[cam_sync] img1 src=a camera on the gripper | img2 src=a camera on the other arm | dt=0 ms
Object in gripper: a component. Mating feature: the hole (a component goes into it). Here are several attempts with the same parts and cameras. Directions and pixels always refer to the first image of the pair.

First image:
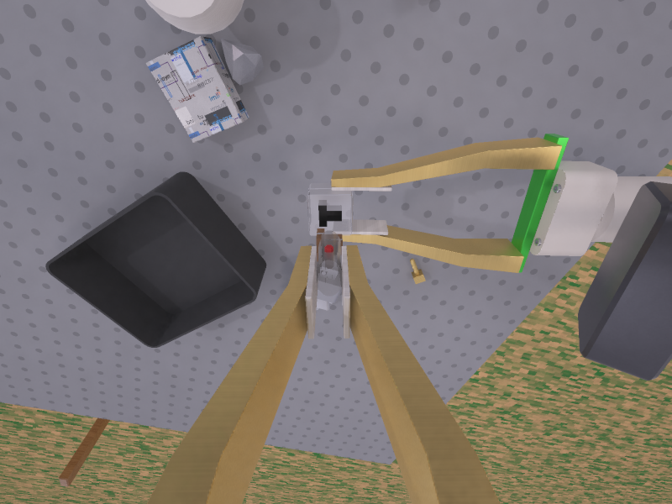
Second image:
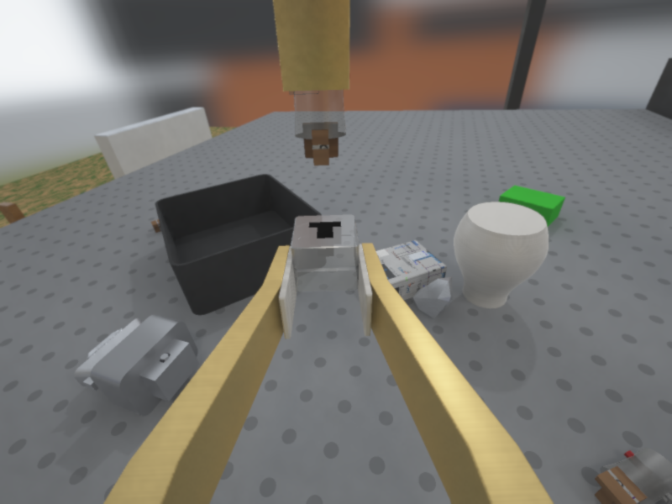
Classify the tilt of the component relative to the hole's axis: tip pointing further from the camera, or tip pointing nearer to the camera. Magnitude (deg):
0.0°

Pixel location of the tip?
(329, 238)

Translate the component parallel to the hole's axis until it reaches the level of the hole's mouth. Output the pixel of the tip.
(330, 216)

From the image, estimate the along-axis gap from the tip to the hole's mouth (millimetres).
29.5 mm

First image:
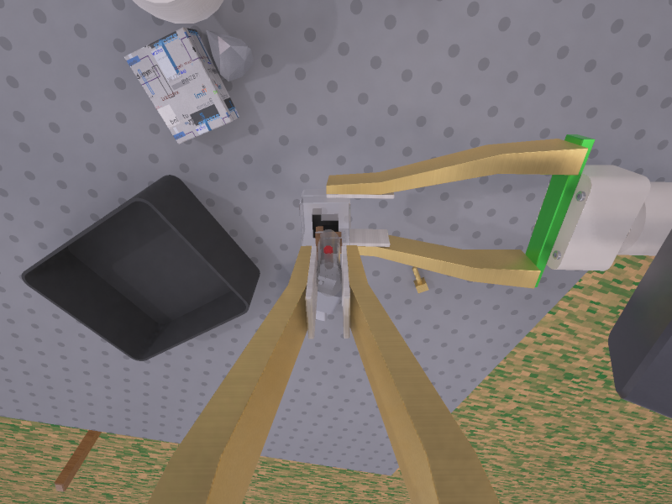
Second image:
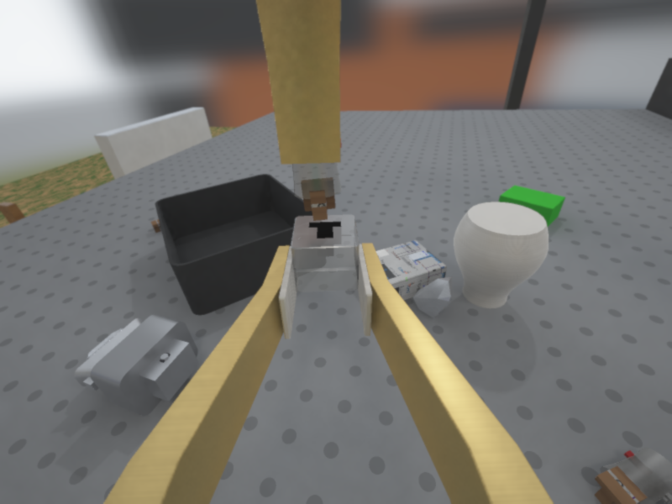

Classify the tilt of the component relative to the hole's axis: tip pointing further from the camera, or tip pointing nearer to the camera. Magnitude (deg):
nearer, 3.2°

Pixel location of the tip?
(329, 236)

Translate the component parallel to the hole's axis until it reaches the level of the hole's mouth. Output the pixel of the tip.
(329, 228)

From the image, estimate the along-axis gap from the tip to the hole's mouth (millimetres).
8.9 mm

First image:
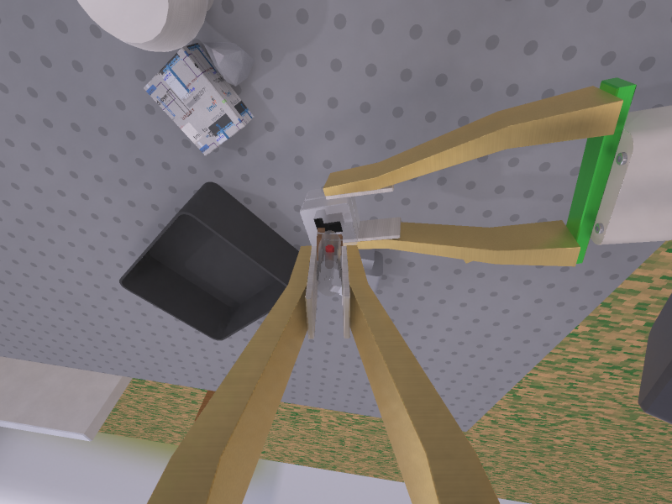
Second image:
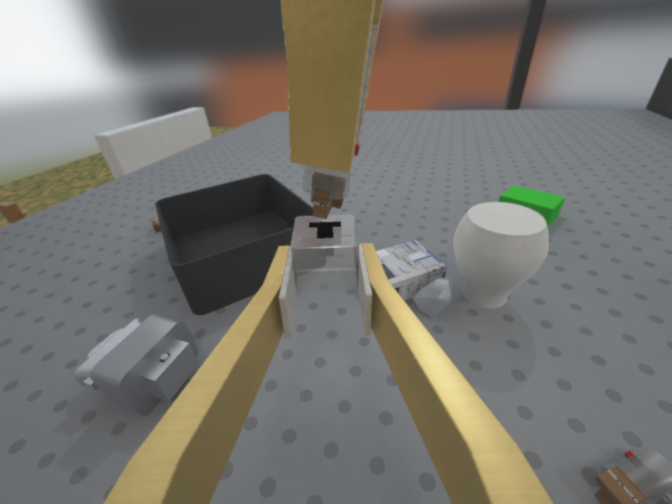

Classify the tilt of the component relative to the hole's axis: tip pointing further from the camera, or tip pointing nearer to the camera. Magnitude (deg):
further, 9.8°

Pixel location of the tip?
(329, 238)

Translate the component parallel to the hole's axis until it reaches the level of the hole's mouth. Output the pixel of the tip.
(332, 227)

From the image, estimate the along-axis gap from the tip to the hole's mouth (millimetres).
10.4 mm

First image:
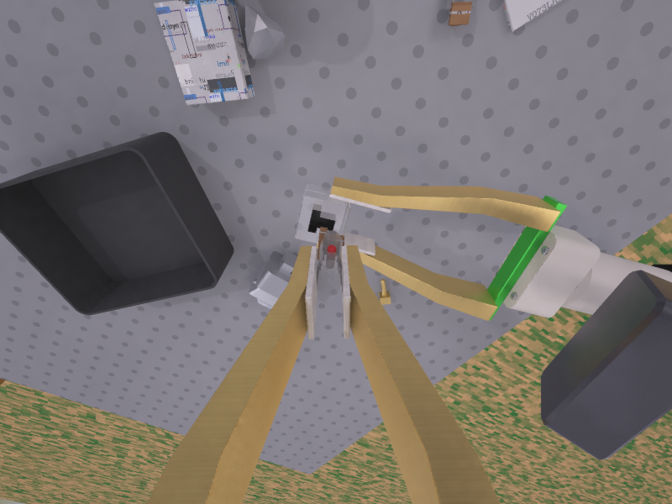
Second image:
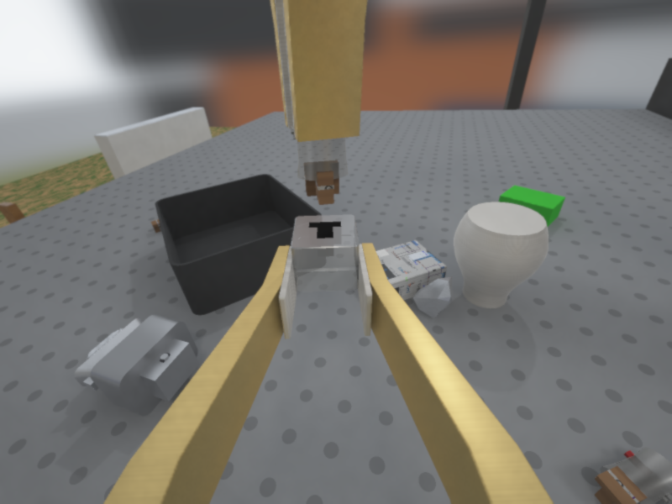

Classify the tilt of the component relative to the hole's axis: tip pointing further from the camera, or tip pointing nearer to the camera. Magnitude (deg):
0.0°

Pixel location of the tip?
(331, 238)

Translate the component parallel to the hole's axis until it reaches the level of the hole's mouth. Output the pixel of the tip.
(331, 224)

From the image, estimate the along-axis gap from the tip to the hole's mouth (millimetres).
17.0 mm

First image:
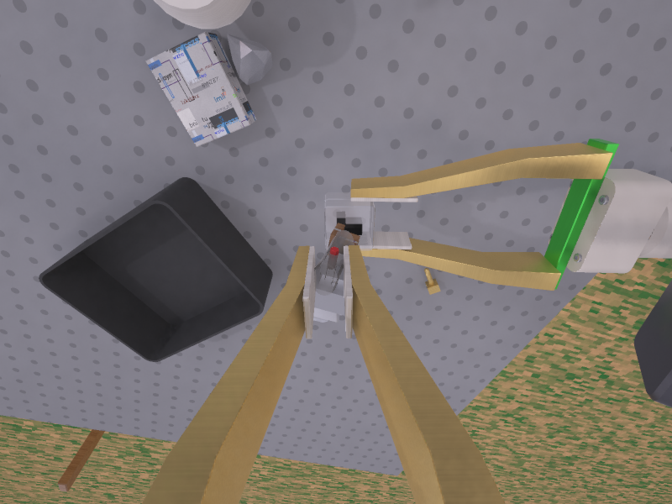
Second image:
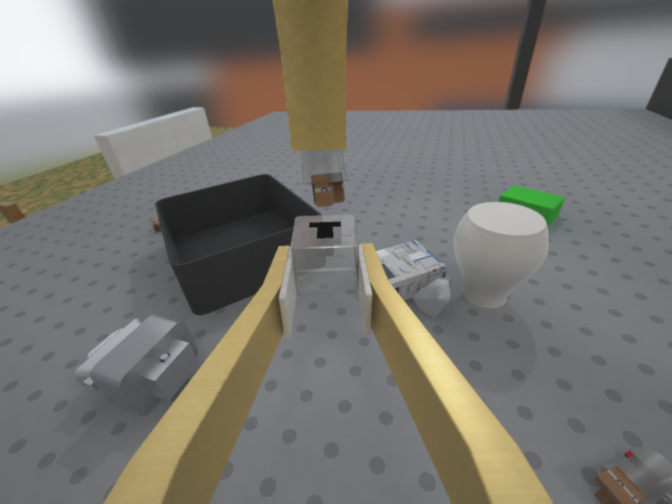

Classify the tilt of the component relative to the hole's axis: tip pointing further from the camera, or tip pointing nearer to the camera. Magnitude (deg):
nearer, 2.8°

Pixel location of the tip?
(347, 236)

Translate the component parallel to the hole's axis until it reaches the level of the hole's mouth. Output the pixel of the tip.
(346, 227)

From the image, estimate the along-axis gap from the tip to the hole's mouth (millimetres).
10.9 mm
